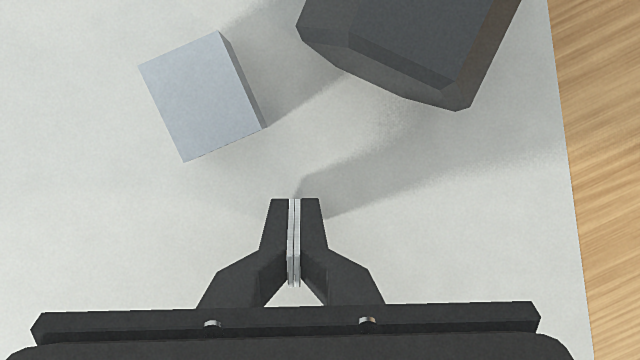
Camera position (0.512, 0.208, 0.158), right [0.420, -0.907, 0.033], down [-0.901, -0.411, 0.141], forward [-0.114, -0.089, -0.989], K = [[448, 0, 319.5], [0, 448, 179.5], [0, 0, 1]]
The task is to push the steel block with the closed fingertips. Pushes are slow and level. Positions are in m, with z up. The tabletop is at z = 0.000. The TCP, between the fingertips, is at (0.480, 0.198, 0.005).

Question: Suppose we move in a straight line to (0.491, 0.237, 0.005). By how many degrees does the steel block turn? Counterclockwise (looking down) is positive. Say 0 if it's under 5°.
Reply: -24

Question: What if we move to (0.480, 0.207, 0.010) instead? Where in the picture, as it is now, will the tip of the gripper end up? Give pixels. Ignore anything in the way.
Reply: (268, 204)

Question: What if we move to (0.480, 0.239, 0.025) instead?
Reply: (167, 171)

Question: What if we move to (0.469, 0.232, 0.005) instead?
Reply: (189, 200)
